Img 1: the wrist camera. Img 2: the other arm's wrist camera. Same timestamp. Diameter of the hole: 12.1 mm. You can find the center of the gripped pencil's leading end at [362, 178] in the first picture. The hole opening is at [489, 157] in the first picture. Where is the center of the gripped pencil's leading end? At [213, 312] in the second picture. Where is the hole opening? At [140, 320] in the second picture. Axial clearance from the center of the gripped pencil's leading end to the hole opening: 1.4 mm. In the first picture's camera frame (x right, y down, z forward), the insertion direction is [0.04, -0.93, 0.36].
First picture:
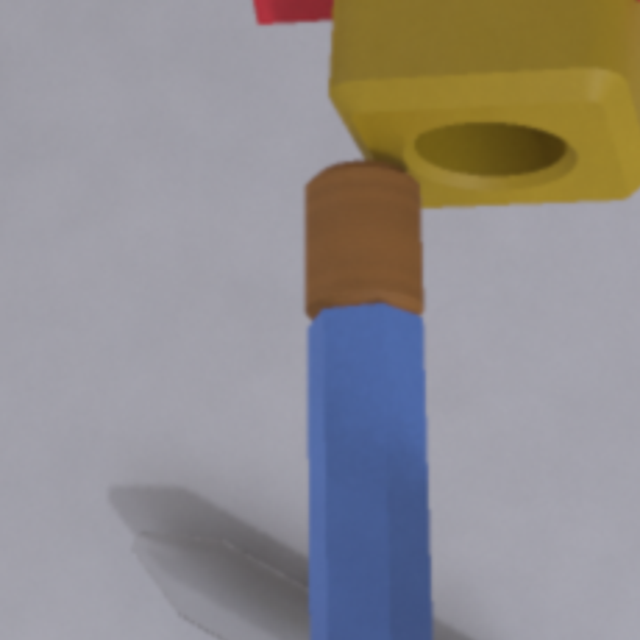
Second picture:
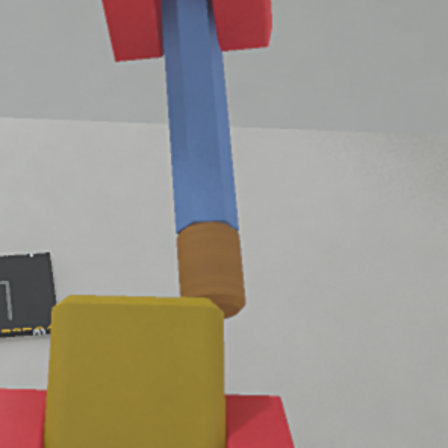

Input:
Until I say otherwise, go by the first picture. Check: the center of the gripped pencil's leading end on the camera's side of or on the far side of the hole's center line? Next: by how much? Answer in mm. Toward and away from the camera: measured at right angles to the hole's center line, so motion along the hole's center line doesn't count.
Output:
2.0 mm to the far side
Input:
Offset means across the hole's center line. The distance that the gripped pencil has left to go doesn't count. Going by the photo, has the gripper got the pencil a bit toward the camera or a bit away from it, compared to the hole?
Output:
A bit away from the camera, 2.0 mm.
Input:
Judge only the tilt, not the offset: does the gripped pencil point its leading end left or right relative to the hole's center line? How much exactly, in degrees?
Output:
4° left
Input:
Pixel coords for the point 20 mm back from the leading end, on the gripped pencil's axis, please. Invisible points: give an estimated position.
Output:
[366, 419]
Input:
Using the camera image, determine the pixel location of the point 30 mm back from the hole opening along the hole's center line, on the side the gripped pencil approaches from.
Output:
[479, 530]
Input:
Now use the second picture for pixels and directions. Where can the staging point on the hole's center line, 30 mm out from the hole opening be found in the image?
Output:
[144, 130]
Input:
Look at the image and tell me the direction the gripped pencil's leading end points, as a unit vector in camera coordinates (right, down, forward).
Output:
[0.04, 0.87, -0.49]
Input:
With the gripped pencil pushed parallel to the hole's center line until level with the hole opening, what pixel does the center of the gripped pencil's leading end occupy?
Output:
[213, 321]
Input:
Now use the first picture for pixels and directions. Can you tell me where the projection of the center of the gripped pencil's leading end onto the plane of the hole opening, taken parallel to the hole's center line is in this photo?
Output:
[362, 162]
